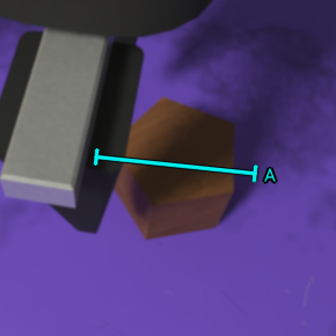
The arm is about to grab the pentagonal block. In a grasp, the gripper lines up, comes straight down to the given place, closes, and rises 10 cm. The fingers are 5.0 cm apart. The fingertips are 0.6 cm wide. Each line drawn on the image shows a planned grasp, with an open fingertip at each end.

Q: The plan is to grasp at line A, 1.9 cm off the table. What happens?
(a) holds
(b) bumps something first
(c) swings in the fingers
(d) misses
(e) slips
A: a
